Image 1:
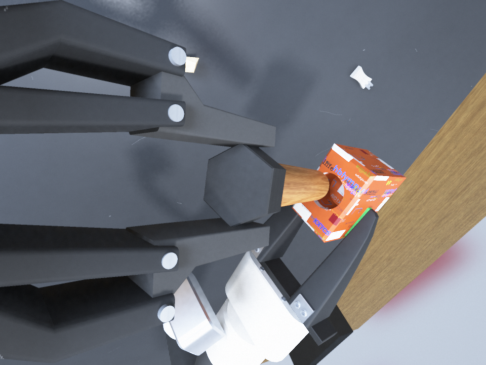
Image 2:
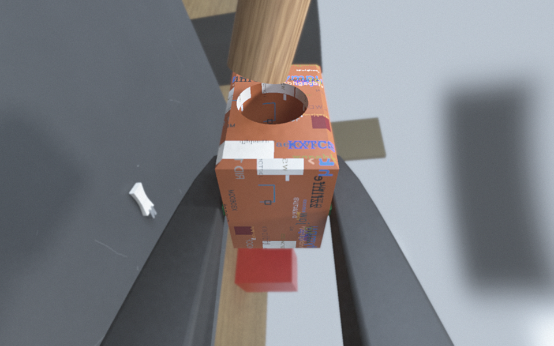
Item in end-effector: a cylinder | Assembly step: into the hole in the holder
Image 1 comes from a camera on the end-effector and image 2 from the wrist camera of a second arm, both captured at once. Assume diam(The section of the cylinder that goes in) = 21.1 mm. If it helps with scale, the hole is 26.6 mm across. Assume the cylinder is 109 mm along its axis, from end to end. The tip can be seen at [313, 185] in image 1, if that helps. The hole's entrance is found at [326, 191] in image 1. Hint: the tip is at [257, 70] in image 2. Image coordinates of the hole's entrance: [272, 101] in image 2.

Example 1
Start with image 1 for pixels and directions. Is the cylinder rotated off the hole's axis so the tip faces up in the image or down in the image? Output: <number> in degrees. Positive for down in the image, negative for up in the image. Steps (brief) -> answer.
Tip at [313, 185]
50 mm back along its center line: [290, 185]
If it were straight, that would be at [264, 184]
The difference has a component of 0.7 px down in the image
At about 1.78 px/mm, that's 0.7 / 1.78 = 0.4 mm
Its rear end leans asin(0.4 / 50) = 0° that way
Answer: 0
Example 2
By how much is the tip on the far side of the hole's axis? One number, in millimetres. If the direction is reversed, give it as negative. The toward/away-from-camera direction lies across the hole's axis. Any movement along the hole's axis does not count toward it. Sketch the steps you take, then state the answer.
Image 1: tip at [313, 185], hole at [326, 191]
Image 2: tip at [257, 70], hole at [272, 101]
Let g be the gap along the axis, d the offset away from image 1's camera, and s the offset downward in image 1
s ≈ -4.3 mm
In image 1 it looks 8.7 mm out along the axis: 0.52 g + 0.85 d + 0.02 s = 8.7
In image 2 it looks 10.4 mm out along the axis: 0.82 g - 0.36 d - 0.45 s = 10.4
Solving: g = 11.7 mm, d = 3.2 mm
Answer: +3.2
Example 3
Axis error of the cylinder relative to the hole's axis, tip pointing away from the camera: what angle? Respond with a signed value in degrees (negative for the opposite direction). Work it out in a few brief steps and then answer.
Tip at [313, 185]
50 mm back along its center line: [290, 185]
If it were straight, that would be at [264, 184]
The difference has a component of 22.4 px toward the camera
At about 1.34 px/mm, that's 22.4 / 1.34 = 16.7 mm
Its rear end leans asin(16.7 / 50) = 20° that way, so its tip points away from the camera
Answer: +20
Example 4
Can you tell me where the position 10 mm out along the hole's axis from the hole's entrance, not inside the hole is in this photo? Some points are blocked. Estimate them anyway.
[318, 191]
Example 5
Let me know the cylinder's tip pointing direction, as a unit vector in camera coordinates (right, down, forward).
[0.48, 0.01, 0.88]
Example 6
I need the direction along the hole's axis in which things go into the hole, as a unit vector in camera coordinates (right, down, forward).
[0.74, 0.01, 0.67]
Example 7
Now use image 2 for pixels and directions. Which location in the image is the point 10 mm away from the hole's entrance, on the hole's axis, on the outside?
[272, 77]
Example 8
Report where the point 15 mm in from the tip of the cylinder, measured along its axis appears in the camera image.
[268, 24]
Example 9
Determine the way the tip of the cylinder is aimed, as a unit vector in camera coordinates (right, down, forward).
[-0.26, 0.78, 0.57]
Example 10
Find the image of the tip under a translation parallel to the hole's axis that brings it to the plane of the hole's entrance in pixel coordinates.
[259, 99]
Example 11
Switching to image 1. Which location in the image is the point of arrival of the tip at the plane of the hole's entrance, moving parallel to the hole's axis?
[323, 185]
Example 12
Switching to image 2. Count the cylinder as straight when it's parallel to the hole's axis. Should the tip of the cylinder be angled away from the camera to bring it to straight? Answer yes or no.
yes
